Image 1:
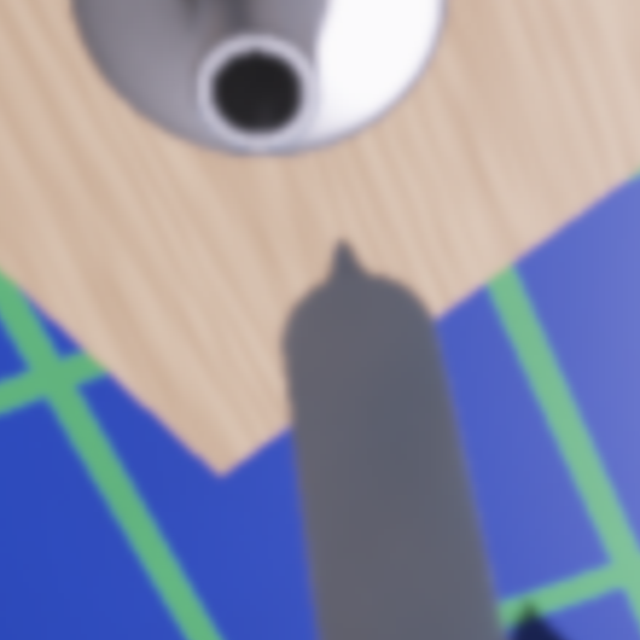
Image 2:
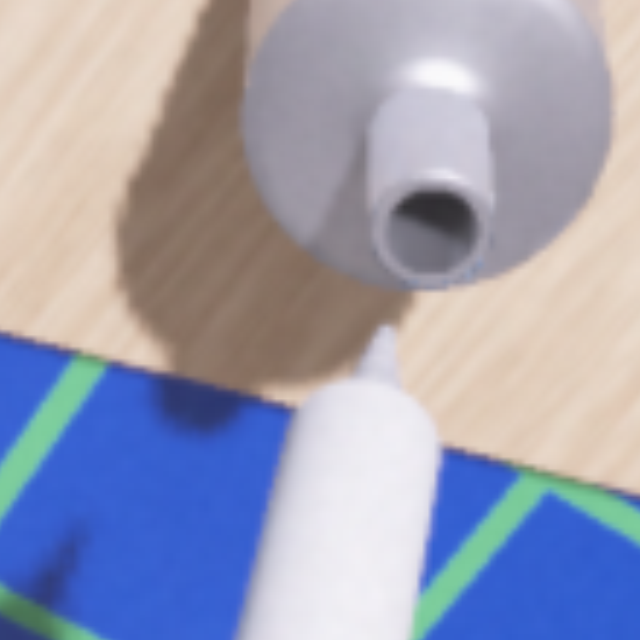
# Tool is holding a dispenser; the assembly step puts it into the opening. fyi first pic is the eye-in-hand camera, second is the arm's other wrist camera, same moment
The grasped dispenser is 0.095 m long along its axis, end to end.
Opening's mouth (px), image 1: [257, 92]
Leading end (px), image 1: [342, 246]
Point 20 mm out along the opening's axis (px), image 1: [255, 214]
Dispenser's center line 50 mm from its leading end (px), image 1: [401, 585]
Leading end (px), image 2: [385, 333]
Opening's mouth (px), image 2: [431, 231]
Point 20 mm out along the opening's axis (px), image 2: [436, 354]
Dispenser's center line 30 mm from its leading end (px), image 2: [340, 554]
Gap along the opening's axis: 26 mm
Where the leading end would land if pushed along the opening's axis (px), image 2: [384, 174]
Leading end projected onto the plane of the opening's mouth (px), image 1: [337, 87]
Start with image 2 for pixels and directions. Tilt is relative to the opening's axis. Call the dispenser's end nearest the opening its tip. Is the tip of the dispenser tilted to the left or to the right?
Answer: The tip is tilted to the right.
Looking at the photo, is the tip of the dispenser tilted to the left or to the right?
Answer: To the right.
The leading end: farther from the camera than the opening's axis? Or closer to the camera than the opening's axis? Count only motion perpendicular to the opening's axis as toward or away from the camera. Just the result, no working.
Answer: Closer
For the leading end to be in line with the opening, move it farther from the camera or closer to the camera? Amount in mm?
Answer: Farther, 5 mm
